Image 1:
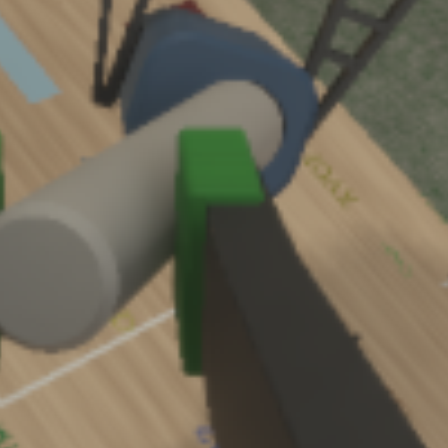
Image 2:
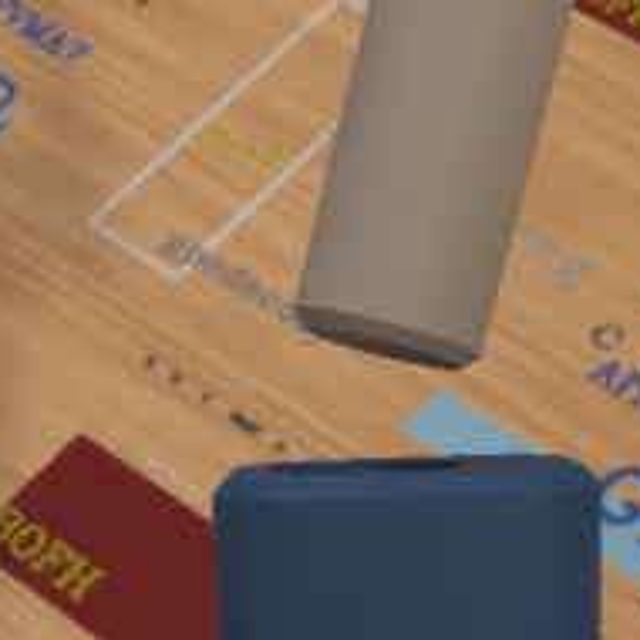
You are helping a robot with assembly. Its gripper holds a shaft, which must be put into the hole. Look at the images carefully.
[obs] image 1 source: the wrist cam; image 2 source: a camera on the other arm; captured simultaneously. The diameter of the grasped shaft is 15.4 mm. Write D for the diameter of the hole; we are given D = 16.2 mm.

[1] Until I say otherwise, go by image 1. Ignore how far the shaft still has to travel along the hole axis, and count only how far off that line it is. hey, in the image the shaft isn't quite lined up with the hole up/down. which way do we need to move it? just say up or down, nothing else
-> down
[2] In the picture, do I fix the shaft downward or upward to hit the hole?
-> Fix it downward in the picture.
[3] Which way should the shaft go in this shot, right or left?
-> It should go right.
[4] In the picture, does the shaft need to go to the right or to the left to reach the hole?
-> It needs to go to the right.
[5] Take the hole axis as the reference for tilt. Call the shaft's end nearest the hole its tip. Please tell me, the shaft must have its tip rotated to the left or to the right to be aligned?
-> To the left.
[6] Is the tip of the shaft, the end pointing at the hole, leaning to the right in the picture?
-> Yes
